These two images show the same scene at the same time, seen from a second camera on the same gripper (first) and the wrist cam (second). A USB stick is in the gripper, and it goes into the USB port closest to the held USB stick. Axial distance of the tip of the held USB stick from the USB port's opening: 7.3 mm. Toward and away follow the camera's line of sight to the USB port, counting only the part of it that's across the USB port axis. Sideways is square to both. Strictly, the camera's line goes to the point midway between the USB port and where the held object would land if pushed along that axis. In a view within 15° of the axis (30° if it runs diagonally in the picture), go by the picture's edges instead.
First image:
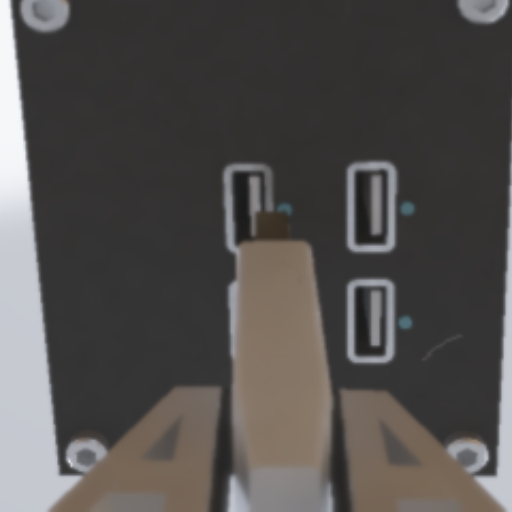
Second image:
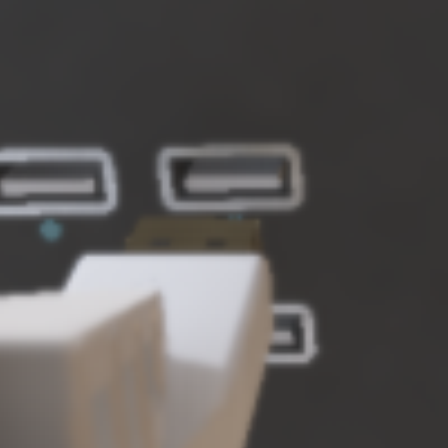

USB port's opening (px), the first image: (249, 209)
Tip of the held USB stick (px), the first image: (271, 248)
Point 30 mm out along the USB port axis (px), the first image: (237, 342)
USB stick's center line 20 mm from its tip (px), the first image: (276, 344)
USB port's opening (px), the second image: (230, 178)
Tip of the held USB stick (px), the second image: (201, 237)
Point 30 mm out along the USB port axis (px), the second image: (177, 310)
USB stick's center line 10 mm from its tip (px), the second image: (182, 285)
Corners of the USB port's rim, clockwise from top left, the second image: (167, 156), (289, 154), (293, 198), (172, 201)
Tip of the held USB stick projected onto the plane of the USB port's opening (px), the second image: (212, 208)
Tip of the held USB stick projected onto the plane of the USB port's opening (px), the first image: (271, 222)

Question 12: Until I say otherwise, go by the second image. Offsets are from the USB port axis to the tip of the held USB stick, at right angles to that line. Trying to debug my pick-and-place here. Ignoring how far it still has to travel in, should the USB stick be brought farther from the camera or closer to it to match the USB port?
Closer

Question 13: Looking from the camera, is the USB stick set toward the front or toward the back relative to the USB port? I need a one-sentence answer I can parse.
It is set toward the back.

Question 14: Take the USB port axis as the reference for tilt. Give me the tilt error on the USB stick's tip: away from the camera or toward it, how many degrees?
Toward the camera, 2°

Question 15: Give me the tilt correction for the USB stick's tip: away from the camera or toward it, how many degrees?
Away from the camera, 2°

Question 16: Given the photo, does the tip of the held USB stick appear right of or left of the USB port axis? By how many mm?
0.5 mm left

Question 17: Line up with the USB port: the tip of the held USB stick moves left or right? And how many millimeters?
0.5 mm right
